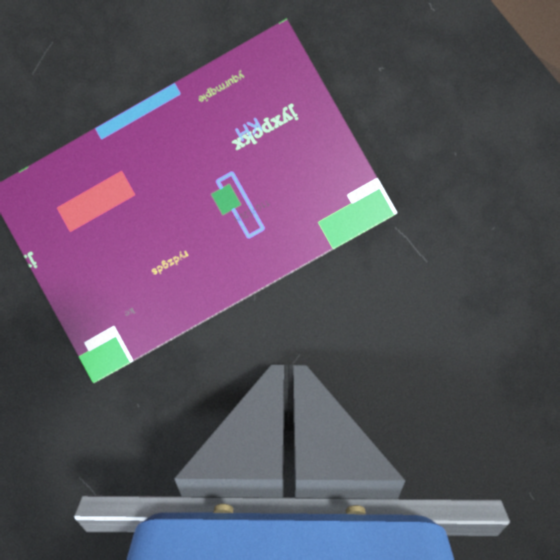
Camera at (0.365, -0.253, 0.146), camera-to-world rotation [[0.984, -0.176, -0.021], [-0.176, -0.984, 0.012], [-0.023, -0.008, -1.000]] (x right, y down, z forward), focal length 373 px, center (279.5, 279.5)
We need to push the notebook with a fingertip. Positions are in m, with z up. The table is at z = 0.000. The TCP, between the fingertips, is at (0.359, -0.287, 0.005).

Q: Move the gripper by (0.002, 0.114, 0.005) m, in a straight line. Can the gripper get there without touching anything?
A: No.

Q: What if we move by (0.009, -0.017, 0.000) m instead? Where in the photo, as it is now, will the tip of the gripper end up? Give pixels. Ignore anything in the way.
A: (320, 414)
